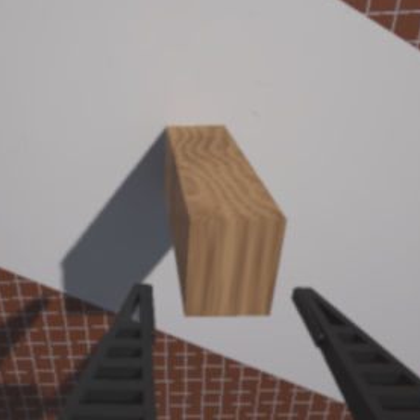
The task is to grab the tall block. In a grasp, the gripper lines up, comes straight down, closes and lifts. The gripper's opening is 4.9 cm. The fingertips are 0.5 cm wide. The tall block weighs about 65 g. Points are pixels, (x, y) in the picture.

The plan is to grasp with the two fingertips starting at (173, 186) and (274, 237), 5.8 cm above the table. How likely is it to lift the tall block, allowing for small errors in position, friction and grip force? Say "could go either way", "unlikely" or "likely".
could go either way
